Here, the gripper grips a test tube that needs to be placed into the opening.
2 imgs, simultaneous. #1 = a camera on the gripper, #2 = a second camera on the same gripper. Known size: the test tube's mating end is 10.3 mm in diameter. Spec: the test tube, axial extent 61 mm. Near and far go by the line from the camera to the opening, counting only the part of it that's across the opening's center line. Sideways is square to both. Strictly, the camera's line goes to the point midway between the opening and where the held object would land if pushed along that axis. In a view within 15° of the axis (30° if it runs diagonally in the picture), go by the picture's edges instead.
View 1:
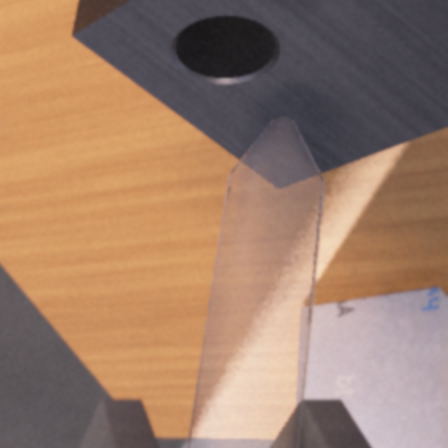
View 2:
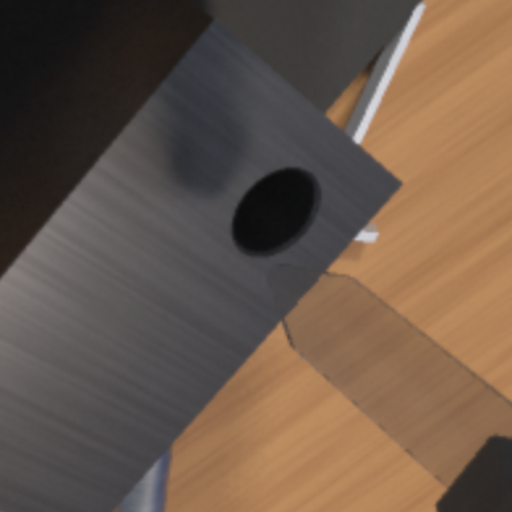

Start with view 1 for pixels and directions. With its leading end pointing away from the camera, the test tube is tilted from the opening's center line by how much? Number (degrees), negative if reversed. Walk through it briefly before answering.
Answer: Leading end at (282,123)
30 mm back along its center line: (256,332)
If it were straight, that would be at (268,331)
The difference has a component of 2.7 px further from the camera
At about 4.59 px/mm, that's 2.7 / 4.59 = 0.6 mm
Its back end leans asin(0.6 / 30) = 1° that way, so its leading end points nearer to the camera
=> -1
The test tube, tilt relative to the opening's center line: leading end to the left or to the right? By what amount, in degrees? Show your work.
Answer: Leading end at (282,123)
30 mm back along its center line: (256,332)
If it were straight, that would be at (268,331)
The difference has a component of 11.4 px to the left
At about 10.29 px/mm, that's 11.4 / 10.29 = 1.1 mm
Its back end leans asin(1.1 / 30) = 2° that way, so its leading end points to the right
=> Right, 2°
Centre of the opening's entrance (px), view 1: (224,50)
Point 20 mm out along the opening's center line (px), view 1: (211,170)
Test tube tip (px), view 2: (276,273)
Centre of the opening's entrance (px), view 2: (276,213)
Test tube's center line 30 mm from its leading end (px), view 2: (459,428)
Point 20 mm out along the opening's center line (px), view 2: (377,301)
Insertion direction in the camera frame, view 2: [-0.37, -0.50, 0.78]
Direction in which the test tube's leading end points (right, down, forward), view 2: [-0.41, -0.47, 0.78]
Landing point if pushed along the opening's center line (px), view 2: (224,224)
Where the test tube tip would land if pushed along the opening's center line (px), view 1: (287,57)
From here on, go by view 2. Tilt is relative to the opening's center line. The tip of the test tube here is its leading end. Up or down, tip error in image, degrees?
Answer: Down 2°
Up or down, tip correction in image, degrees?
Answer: Up 2°
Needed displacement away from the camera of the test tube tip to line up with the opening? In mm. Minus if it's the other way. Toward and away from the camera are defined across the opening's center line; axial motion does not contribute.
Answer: 5.3
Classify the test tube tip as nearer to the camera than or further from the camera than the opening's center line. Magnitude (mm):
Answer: Nearer, 5.3 mm
